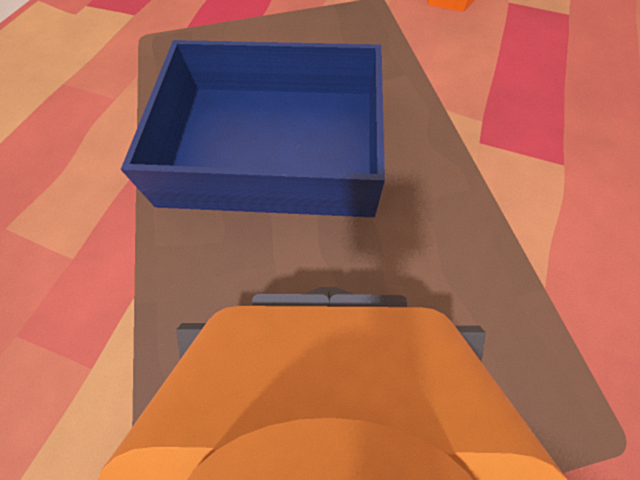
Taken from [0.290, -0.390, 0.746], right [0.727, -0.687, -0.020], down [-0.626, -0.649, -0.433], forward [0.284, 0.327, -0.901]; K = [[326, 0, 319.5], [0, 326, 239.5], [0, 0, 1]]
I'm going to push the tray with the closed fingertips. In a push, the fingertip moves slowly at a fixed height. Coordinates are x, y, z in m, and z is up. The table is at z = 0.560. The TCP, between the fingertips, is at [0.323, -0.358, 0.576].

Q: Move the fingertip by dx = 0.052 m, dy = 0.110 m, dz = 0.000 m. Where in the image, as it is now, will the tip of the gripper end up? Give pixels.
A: [271, 135]

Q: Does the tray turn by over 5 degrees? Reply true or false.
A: false

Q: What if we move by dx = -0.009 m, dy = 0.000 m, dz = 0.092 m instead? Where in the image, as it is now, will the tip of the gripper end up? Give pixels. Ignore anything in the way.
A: [305, 233]

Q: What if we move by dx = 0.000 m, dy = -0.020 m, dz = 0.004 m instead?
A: [356, 326]

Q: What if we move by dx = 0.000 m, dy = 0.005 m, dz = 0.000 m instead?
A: [322, 294]

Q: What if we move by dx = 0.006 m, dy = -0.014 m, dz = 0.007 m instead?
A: [357, 309]
